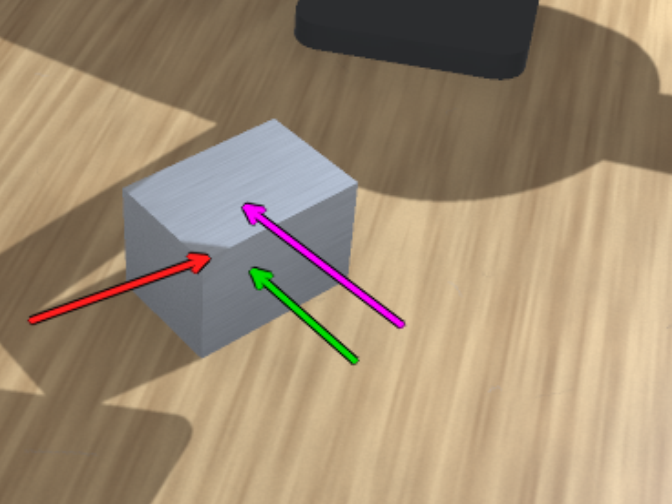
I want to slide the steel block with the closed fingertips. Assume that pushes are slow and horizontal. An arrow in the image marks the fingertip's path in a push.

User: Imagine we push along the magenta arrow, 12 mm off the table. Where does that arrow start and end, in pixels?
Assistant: From (401, 324) to (246, 207)

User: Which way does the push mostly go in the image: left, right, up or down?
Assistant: left

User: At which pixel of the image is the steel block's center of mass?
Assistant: (239, 235)

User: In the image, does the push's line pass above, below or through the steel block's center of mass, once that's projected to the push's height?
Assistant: Above it

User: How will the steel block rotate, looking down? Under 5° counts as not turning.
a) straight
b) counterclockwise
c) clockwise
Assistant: b
